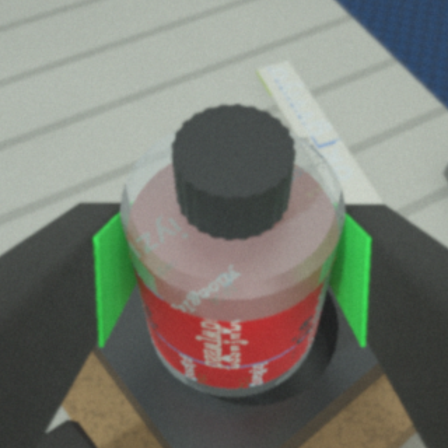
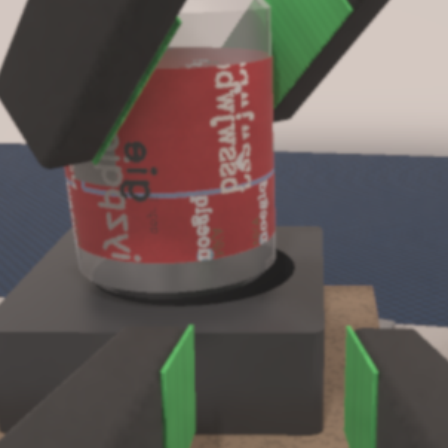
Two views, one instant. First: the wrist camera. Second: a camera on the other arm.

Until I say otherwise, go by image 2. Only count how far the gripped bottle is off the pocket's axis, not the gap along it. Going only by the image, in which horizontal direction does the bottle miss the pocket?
Leftward

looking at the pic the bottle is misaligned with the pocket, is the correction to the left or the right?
to the right

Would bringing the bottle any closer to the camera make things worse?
Yes

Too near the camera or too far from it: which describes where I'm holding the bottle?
Too near the camera.

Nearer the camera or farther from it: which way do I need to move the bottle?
Farther from it.
